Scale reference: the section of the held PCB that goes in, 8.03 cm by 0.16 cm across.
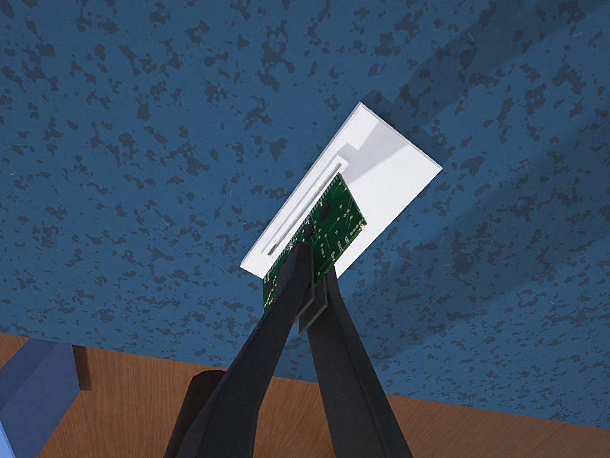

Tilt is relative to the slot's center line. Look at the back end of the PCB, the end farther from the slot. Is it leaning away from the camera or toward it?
Away

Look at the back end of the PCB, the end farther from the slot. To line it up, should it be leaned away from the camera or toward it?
Toward it

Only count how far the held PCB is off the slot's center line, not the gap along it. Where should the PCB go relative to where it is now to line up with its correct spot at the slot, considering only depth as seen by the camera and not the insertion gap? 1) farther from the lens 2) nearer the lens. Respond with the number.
1

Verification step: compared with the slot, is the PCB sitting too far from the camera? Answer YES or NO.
NO

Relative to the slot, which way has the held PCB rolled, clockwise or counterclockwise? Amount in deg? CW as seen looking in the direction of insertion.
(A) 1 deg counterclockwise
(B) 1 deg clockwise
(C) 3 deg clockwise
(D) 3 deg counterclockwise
D

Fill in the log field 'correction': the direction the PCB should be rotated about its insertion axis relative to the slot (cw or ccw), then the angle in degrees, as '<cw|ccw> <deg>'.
cw 3

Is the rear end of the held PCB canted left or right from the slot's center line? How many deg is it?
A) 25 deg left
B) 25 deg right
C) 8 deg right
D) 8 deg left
C

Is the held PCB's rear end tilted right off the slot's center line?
Yes

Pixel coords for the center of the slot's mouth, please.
(301, 213)

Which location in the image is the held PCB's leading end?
(297, 230)

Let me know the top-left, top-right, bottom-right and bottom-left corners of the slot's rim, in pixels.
(337, 163), (341, 166), (271, 255), (268, 253)

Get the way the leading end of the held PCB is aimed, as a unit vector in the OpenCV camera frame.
[-0.13, -0.56, 0.82]

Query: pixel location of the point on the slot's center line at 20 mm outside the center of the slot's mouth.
(301, 228)

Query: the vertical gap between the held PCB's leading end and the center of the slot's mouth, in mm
30.9 mm

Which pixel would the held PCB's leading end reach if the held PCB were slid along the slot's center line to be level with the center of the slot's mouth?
(299, 206)

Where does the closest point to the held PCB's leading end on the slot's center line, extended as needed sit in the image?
(301, 238)

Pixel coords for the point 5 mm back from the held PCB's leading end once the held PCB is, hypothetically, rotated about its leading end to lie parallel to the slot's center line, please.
(297, 235)

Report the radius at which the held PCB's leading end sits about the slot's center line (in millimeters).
4.9 mm
